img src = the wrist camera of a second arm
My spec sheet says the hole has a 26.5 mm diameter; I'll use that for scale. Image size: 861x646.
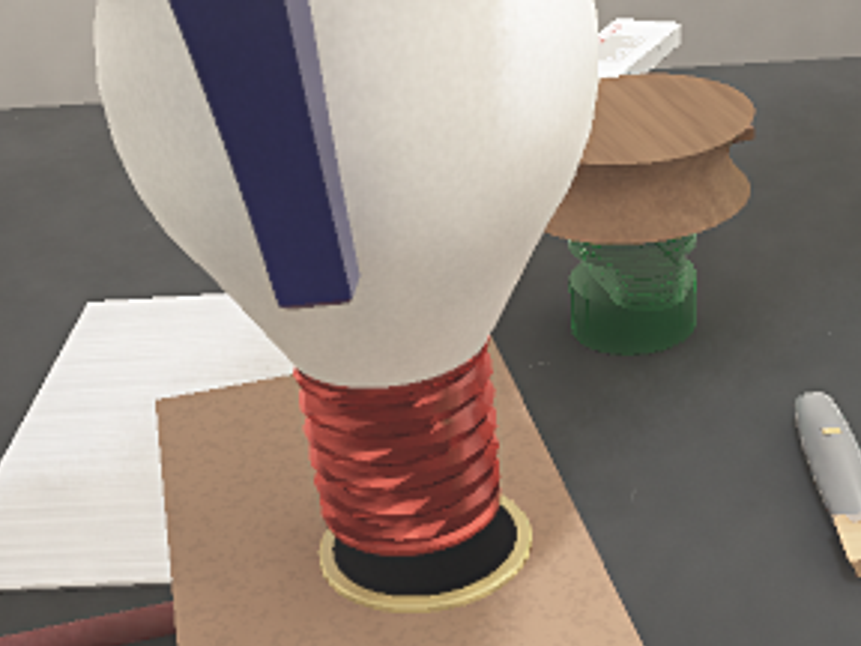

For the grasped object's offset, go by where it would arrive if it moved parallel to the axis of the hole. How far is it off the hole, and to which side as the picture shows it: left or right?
1 mm to the left

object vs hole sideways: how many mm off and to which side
1 mm, left

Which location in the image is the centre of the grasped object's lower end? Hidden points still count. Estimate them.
[412, 505]

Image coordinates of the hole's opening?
[424, 539]

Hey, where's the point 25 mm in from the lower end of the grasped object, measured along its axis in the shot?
[389, 342]

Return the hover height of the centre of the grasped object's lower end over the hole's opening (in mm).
5

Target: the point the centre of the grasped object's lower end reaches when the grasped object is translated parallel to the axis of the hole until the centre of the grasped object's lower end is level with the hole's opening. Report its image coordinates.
[417, 537]

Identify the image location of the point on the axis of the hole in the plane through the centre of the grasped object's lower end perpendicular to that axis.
[420, 507]
